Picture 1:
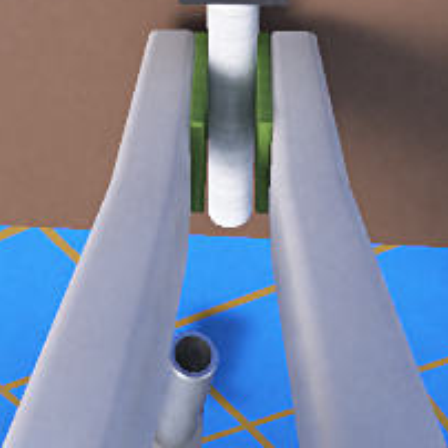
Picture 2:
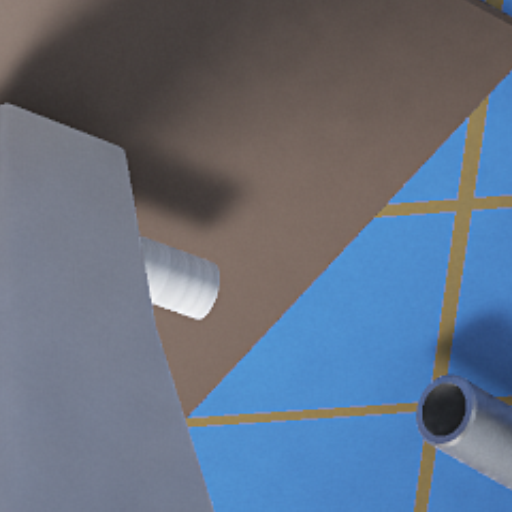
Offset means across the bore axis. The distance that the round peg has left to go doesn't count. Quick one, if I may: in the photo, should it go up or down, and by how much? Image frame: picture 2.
Up, 2.1 mm
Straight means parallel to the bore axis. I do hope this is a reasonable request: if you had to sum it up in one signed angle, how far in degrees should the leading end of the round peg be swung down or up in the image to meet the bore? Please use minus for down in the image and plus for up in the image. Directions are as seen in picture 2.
-9°
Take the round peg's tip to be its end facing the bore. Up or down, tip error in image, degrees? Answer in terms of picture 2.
Up 9°
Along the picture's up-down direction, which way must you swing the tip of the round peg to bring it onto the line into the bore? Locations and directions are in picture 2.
Downward
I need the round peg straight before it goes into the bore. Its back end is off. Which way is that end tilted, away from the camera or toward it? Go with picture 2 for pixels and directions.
Away from the camera.
